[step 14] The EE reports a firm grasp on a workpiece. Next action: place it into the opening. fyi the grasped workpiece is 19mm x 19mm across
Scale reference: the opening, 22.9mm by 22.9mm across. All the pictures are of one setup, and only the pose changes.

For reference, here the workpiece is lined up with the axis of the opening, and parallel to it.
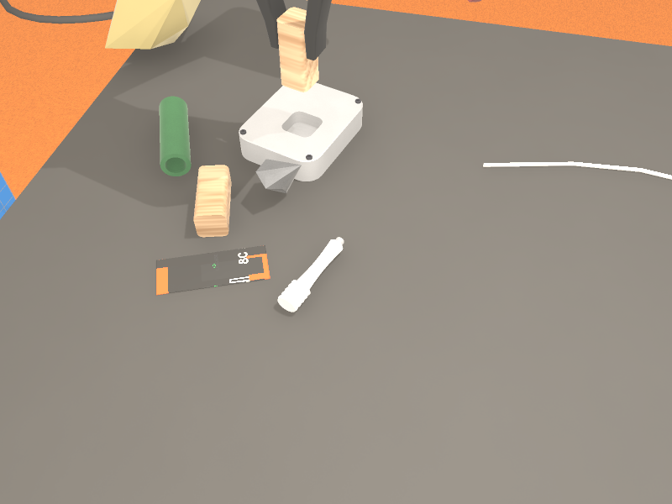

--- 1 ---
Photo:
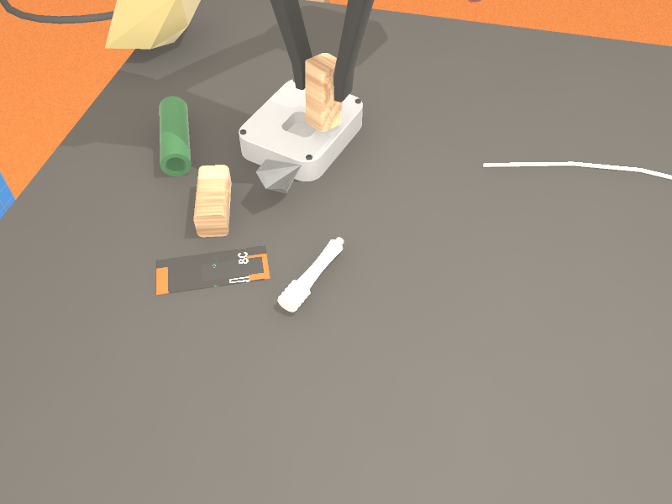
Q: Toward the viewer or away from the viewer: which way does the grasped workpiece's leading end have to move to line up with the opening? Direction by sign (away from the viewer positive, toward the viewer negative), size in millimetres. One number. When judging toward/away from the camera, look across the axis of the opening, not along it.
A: 2.6
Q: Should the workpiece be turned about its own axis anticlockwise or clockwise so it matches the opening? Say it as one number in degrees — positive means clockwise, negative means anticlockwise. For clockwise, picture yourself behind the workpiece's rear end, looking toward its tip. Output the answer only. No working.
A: -19
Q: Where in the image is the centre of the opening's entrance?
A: (302, 124)
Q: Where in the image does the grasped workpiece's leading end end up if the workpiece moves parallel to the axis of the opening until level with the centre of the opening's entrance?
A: (323, 126)
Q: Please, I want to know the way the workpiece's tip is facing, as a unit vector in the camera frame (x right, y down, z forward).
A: [-0.02, 0.71, 0.71]
